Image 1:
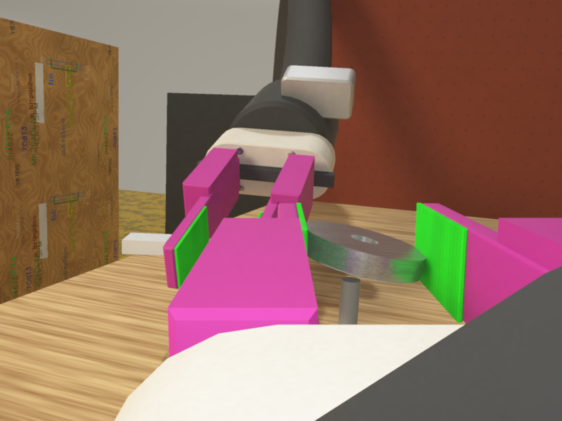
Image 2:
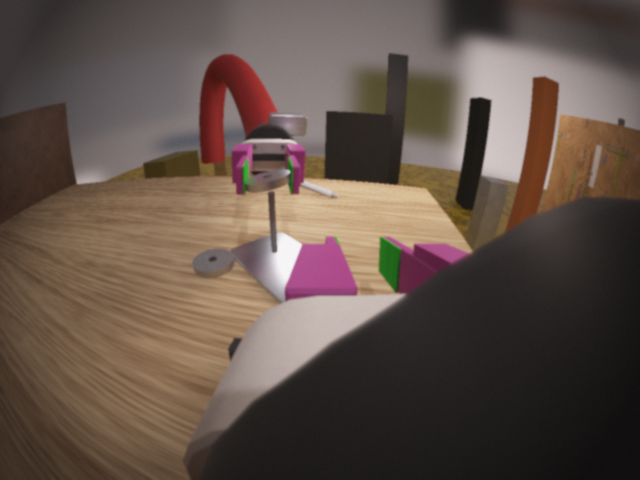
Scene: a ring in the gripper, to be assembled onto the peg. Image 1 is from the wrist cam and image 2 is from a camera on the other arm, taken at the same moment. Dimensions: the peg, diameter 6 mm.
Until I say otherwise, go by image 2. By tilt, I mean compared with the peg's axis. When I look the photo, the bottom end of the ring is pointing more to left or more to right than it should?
right
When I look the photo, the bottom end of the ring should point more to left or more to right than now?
left
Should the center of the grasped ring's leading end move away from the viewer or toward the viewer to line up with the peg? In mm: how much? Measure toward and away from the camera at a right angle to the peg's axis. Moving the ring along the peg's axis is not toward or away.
1.1 mm toward
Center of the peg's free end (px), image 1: (350, 279)
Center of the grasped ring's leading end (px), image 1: (358, 260)
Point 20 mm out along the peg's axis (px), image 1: (355, 216)
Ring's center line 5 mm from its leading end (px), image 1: (362, 245)
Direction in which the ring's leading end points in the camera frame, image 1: [-0.23, 0.96, 0.17]
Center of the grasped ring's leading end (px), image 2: (268, 184)
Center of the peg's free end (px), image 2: (271, 192)
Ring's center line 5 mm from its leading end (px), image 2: (267, 178)
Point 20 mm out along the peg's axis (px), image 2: (270, 168)
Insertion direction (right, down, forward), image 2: [-0.02, 0.88, 0.47]
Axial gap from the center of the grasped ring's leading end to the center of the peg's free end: 6.5 mm
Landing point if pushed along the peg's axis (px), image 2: (269, 192)
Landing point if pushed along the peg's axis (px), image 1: (357, 280)
